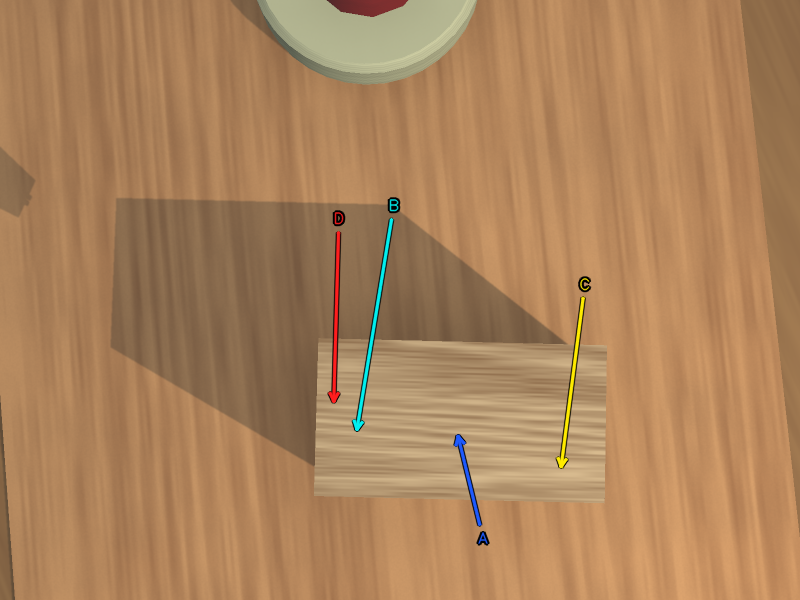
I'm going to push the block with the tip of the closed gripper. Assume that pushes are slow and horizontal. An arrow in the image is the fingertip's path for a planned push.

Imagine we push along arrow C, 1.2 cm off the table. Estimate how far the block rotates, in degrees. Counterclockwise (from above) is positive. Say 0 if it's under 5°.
-39

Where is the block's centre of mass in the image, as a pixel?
(455, 415)
